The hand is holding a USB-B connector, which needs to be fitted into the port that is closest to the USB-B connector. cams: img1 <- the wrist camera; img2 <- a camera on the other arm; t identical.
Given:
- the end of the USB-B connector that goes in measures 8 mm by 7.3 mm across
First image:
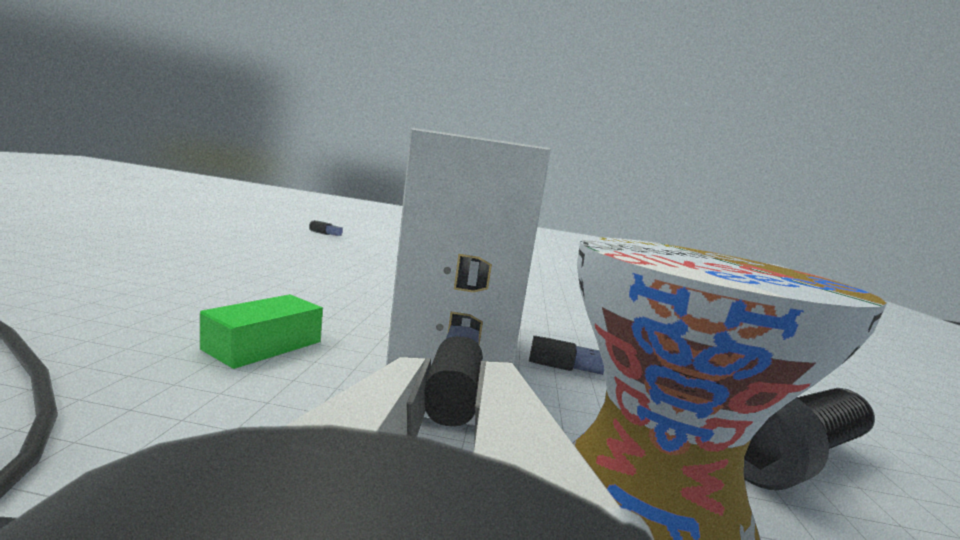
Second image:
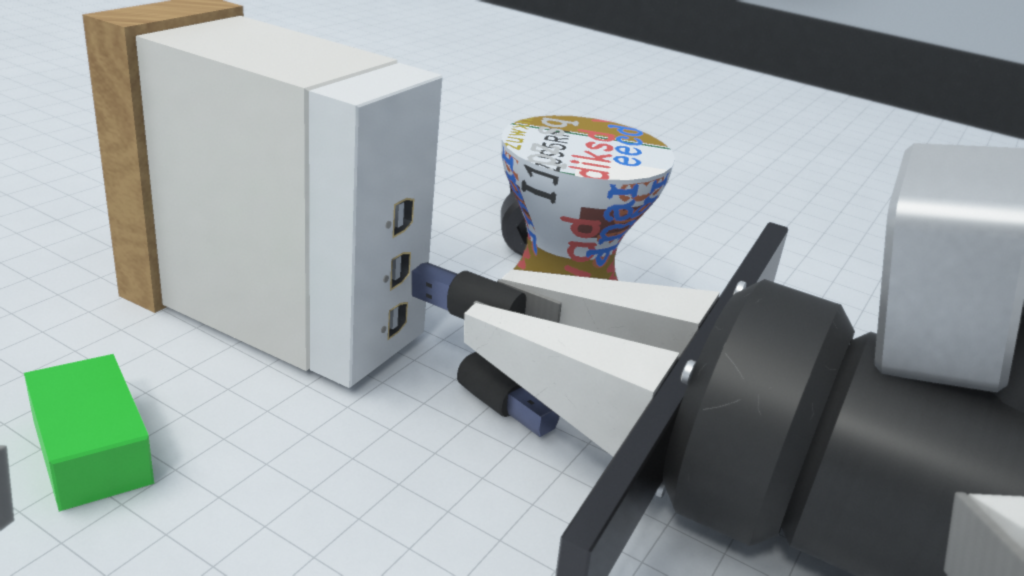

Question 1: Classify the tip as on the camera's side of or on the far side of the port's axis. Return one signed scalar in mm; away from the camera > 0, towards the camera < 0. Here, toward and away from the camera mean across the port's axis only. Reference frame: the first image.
1
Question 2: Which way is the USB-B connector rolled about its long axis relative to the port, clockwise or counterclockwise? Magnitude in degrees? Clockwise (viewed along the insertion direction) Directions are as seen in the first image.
counterclockwise, 7°
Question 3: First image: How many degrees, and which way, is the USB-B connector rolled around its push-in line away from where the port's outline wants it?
7° counterclockwise.
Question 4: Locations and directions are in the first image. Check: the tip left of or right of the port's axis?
right
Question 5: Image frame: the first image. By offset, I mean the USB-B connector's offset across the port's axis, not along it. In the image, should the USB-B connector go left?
Yes
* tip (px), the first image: (464, 340)
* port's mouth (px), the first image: (464, 330)
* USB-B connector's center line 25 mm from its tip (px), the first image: (453, 387)
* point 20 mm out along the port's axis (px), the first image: (456, 361)
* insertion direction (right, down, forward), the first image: [0.06, -0.21, 0.98]
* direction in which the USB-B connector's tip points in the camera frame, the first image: [0.06, -0.21, 0.98]
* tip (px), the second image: (418, 276)
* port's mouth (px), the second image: (400, 269)
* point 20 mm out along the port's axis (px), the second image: (464, 293)
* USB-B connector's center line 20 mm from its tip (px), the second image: (483, 302)
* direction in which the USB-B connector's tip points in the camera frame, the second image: [-0.87, -0.33, 0.37]
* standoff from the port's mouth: 6 mm
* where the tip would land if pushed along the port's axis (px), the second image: (401, 270)
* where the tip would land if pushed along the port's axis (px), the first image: (466, 333)
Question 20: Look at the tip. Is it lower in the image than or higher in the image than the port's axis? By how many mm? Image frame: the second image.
0 mm
